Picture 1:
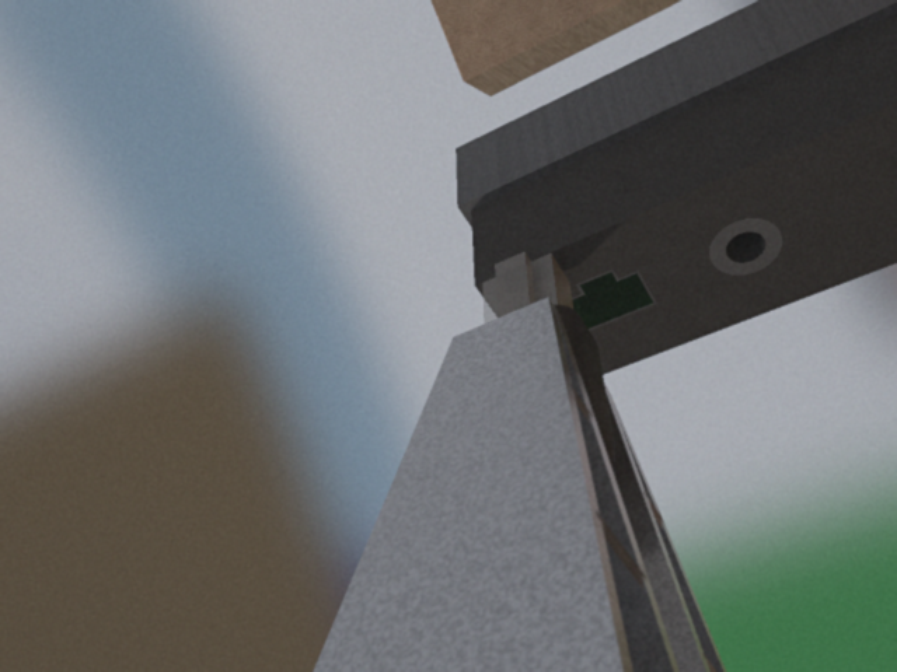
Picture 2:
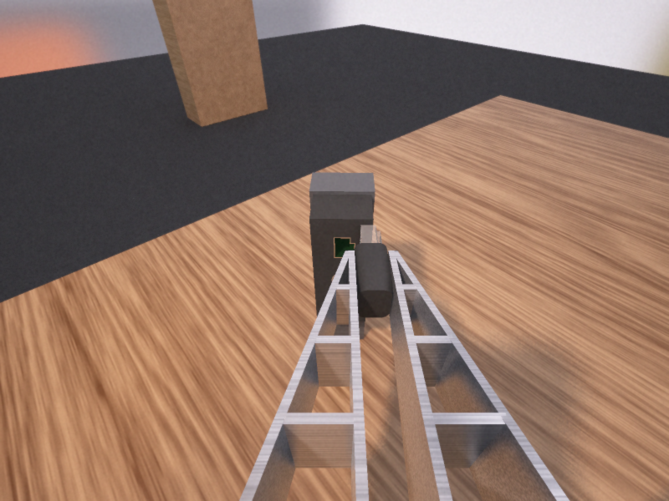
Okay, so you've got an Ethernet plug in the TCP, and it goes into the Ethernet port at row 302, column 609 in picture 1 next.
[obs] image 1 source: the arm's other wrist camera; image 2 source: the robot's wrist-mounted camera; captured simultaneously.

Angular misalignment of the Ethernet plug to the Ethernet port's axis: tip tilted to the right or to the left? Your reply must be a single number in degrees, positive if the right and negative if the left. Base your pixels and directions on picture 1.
0
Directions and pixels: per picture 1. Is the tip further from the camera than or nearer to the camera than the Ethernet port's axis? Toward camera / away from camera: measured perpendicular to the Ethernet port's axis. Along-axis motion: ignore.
Nearer
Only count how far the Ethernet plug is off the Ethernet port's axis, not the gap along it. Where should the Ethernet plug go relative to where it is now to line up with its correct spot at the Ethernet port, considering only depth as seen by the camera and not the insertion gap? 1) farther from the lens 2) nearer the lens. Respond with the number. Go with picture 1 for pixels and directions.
1
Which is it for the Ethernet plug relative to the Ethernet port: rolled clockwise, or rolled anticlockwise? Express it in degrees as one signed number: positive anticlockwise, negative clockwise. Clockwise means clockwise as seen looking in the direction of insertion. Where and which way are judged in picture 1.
0
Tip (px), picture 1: (526,281)
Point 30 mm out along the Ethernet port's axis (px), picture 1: (638,447)
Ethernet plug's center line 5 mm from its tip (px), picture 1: (527,302)
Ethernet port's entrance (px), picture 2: (342,247)
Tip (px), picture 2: (367,235)
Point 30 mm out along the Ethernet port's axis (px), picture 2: (340,296)
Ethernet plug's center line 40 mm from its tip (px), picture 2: (374,304)
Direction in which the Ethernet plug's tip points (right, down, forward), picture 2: [0.00, -0.67, 0.74]
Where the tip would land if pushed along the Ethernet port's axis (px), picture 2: (367,233)
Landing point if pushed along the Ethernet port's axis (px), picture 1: (525,276)
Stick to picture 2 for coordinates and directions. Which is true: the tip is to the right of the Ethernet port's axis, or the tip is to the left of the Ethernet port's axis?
Right
